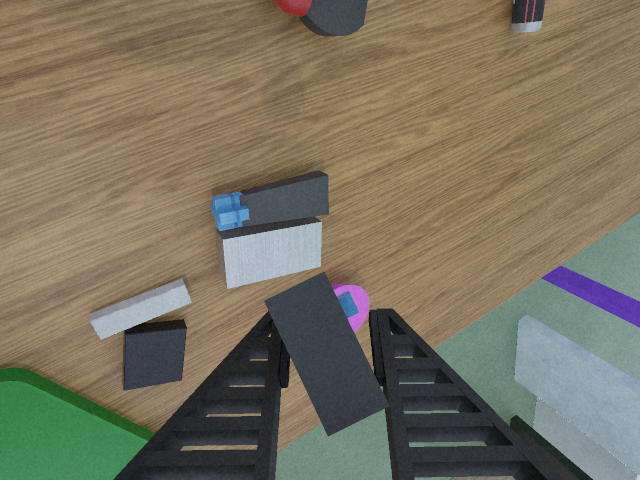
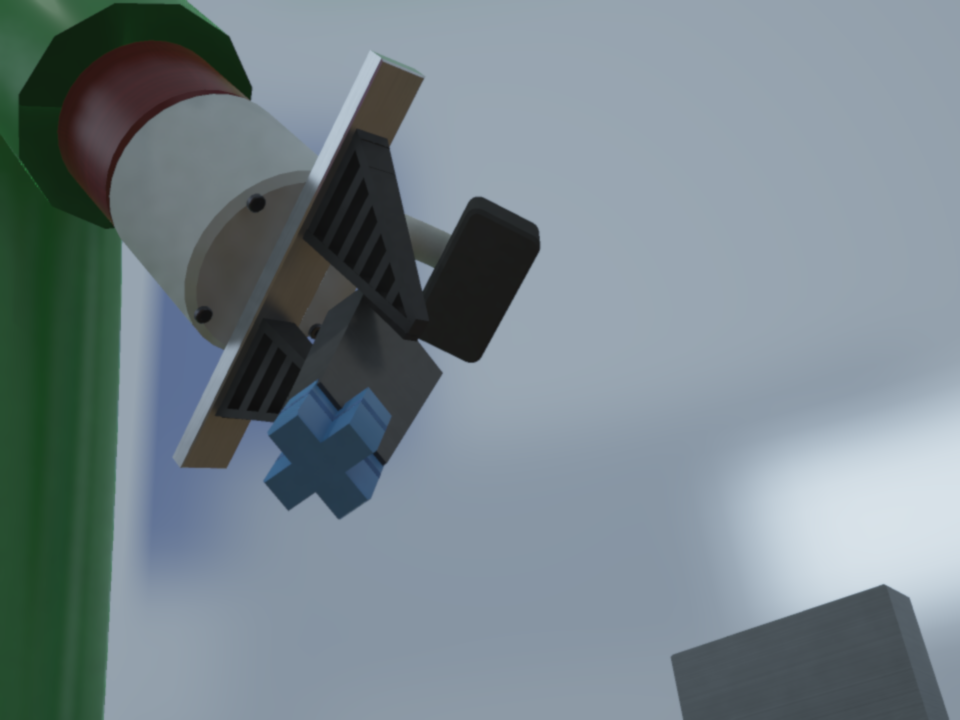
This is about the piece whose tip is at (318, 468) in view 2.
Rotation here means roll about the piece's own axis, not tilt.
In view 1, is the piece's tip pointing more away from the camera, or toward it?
Away

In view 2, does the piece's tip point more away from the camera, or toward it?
Toward

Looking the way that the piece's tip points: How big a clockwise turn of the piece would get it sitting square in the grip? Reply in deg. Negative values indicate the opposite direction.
+25

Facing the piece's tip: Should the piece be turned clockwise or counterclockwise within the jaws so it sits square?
Counterclockwise

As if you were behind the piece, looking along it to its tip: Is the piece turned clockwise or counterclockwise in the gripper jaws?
Counterclockwise

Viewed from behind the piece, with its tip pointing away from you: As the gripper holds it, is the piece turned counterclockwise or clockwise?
Counterclockwise
